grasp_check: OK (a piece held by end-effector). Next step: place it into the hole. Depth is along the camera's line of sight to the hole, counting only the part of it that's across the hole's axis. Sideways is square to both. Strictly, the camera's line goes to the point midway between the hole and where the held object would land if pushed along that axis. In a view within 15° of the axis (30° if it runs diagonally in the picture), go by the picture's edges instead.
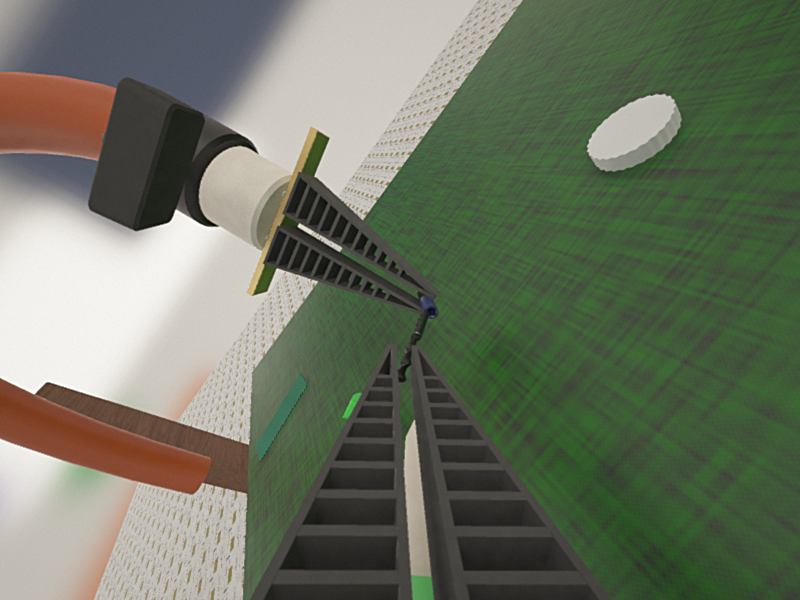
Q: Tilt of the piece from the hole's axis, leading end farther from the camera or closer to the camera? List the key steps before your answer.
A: Leading end at (425, 313)
50 mm back along its center line: (411, 349)
If it were straight, that would be at (439, 351)
The difference has a component of 10.0 px closer to the camera
At about 1.77 px/mm, that's 10.0 / 1.77 = 5.6 mm
Its tail end leans asin(5.6 / 50) = 6° that way, so its leading end points farther from the camera
=> Farther

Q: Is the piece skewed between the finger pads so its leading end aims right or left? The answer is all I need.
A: Right

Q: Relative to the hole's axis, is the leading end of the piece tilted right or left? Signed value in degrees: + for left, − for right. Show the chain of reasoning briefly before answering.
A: Leading end at (425, 313)
50 mm back along its center line: (411, 349)
If it were straight, that would be at (439, 351)
The difference has a component of 25.2 px left
At about 2.01 px/mm, that's 25.2 / 2.01 = 12.5 mm
Its tail end leans asin(12.5 / 50) = 14° that way, so its leading end points right
=> -14

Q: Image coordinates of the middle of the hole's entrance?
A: (431, 312)

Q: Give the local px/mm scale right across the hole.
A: 1.6

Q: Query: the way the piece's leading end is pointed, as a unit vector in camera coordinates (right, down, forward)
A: [0.22, -0.34, 0.92]

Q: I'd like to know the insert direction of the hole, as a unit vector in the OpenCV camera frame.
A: [-0.06, -0.36, 0.93]

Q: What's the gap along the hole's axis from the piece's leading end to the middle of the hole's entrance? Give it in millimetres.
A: 0.8 mm

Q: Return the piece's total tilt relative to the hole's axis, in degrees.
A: 16

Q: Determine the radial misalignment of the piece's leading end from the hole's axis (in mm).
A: 3.9
